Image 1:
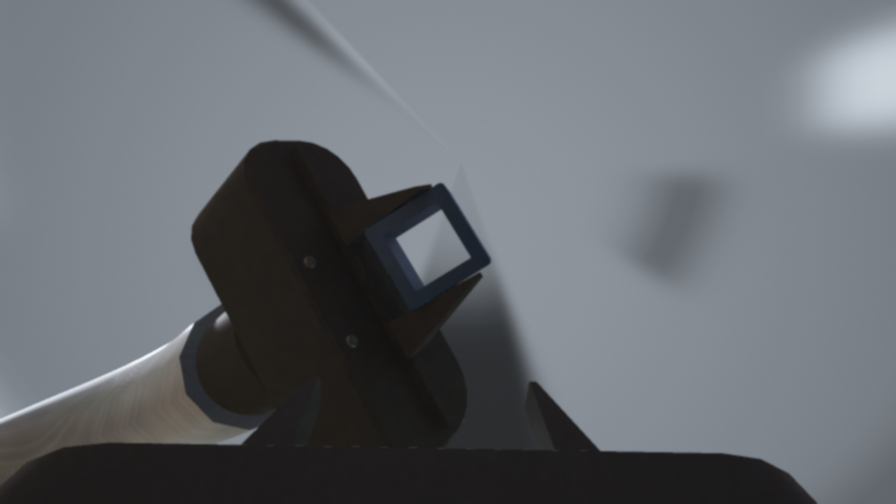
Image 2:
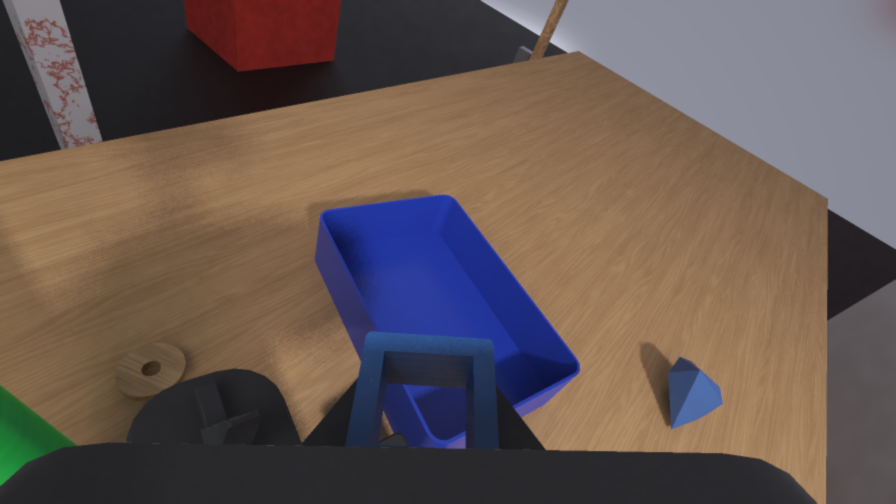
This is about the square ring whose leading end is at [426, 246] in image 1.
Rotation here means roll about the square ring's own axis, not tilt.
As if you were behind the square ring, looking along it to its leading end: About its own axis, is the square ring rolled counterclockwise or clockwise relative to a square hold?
clockwise
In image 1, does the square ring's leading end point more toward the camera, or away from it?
toward
